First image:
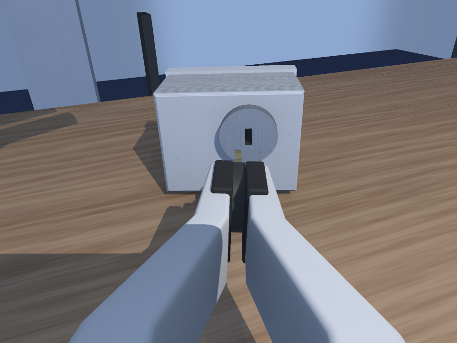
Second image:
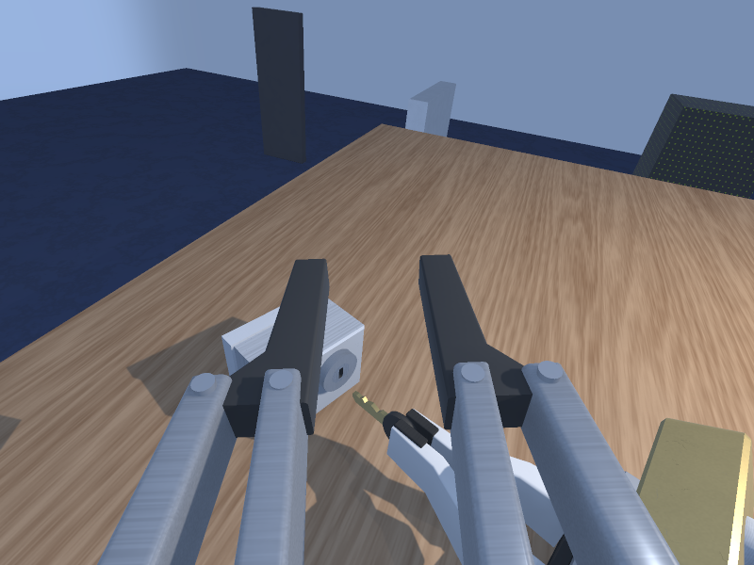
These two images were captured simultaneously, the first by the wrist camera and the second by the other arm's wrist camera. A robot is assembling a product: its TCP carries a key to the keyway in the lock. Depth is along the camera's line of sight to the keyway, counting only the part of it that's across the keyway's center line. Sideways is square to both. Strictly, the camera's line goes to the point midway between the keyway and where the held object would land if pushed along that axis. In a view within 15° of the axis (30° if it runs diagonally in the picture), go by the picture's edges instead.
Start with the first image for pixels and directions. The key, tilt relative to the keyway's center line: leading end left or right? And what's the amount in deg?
left, 0.7°
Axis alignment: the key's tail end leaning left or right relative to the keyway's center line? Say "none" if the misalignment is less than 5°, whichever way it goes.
none
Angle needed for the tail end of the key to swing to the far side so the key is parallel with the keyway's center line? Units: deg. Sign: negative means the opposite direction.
1.9
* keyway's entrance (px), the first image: (248, 136)
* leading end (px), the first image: (238, 152)
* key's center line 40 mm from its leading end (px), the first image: (237, 206)
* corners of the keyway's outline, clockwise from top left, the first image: (244, 128), (252, 128), (252, 145), (245, 145)
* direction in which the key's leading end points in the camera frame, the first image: [0.03, -0.46, 0.89]
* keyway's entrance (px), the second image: (340, 372)
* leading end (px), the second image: (354, 393)
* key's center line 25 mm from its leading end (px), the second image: (387, 420)
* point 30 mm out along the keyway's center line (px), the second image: (377, 404)
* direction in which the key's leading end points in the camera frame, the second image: [-0.73, -0.43, 0.53]
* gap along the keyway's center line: 15.9 mm
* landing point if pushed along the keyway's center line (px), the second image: (335, 376)
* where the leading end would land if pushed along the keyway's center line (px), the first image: (238, 136)
